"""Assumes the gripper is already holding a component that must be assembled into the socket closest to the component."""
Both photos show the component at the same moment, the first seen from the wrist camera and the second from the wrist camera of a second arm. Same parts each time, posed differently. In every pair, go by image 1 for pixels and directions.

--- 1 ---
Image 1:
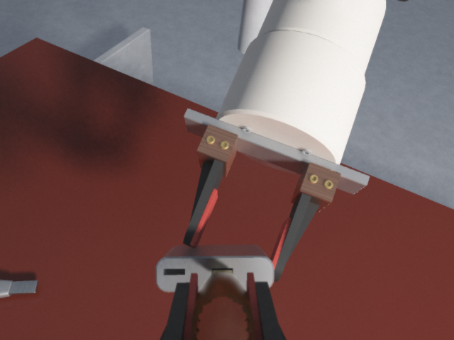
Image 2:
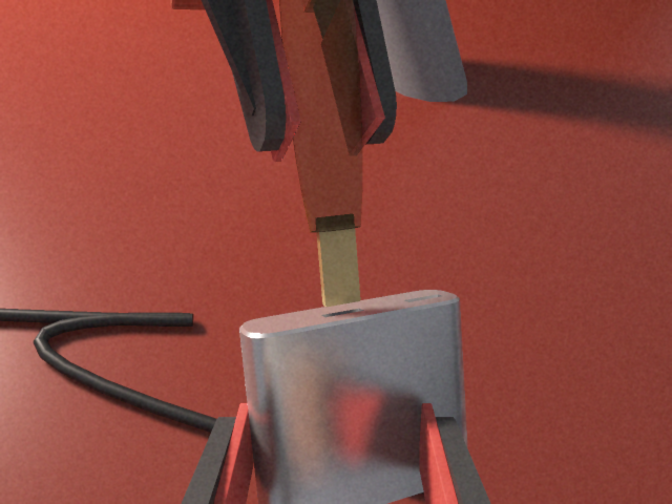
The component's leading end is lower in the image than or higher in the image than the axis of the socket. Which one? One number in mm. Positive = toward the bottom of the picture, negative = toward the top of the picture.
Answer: 0.0
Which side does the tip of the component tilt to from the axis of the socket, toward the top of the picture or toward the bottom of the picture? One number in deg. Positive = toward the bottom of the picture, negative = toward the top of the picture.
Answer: 0
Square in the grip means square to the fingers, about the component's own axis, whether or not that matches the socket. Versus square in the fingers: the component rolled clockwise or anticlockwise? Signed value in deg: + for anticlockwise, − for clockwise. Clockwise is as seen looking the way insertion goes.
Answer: 0
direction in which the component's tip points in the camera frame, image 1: [-0.01, 0.08, 1.00]
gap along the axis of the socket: 2.2 mm

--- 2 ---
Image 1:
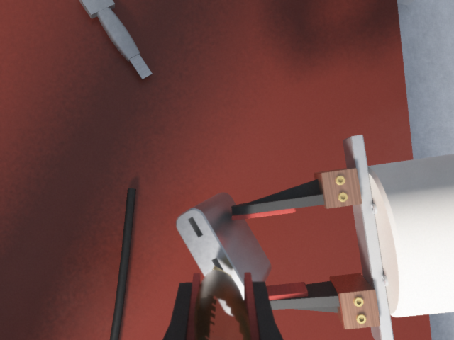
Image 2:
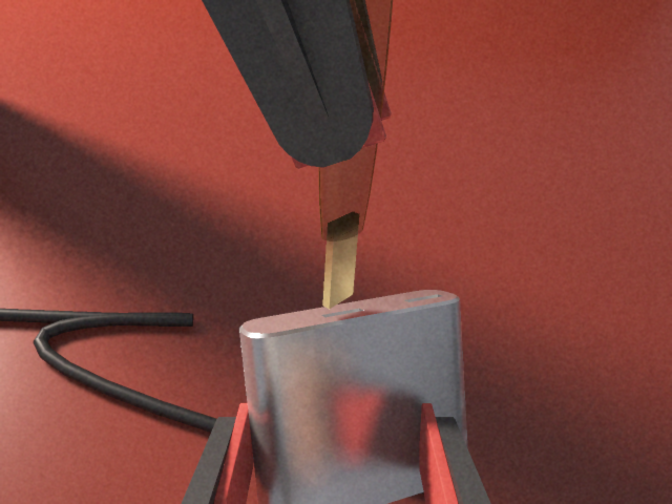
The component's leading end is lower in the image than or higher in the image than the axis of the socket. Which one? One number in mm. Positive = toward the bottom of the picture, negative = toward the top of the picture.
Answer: 0.3
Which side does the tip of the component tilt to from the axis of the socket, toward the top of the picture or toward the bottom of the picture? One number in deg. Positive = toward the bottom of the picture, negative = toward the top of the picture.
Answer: 11
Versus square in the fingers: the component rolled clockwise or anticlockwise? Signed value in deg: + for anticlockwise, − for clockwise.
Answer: -30
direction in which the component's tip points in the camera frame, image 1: [-0.01, 0.08, 1.00]
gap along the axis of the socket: 3.5 mm
